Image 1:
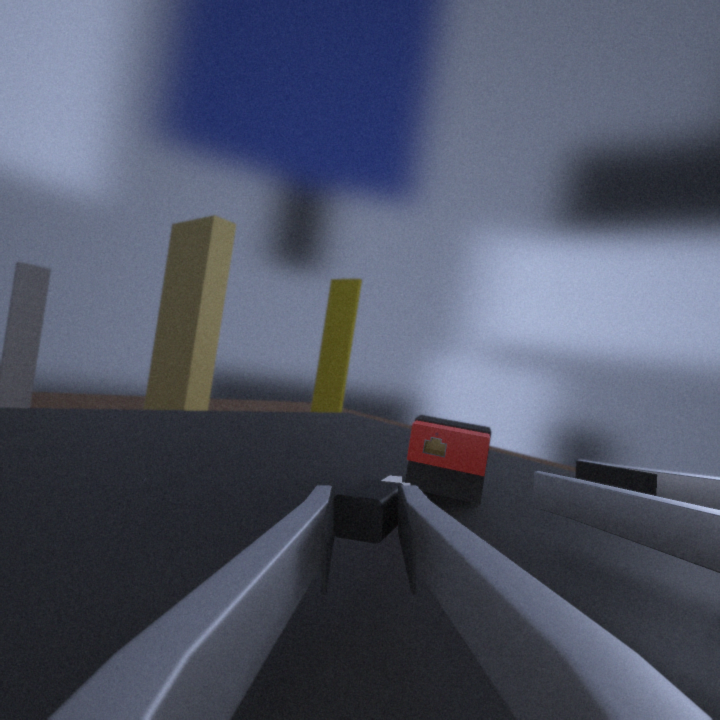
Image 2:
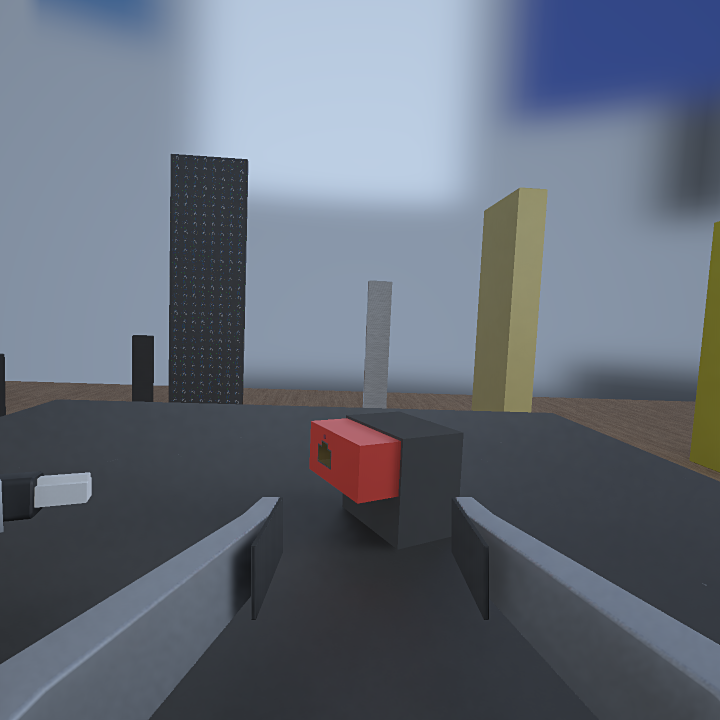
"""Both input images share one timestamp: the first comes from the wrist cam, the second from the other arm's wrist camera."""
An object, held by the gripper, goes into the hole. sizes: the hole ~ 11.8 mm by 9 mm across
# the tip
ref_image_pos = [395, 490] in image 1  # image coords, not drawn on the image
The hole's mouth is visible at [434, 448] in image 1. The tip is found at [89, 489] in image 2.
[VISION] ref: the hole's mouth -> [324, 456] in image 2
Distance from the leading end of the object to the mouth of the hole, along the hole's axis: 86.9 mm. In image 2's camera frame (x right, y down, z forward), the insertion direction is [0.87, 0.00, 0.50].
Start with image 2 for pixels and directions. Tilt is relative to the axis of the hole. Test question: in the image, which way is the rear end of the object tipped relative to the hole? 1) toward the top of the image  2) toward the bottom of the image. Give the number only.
1

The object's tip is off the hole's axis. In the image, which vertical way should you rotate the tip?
Up
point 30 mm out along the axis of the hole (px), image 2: [255, 464]

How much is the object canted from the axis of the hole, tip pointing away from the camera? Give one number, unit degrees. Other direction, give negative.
-7

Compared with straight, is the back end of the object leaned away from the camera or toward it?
Away from the camera
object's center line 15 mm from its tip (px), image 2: [38, 493]

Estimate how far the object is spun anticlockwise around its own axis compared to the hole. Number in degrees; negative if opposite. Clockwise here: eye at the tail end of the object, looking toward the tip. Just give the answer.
9
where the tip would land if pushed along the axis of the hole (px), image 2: [317, 461]
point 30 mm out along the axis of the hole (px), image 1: [429, 457]
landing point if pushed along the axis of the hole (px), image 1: [422, 453]

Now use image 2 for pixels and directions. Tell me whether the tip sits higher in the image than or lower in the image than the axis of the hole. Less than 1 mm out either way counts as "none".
lower

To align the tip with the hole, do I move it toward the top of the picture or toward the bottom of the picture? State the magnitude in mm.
2 mm up
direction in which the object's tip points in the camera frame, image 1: [0.38, 0.05, 0.92]

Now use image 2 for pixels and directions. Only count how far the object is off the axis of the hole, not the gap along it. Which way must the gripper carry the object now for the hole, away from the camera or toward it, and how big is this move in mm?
Toward the camera, 7 mm.
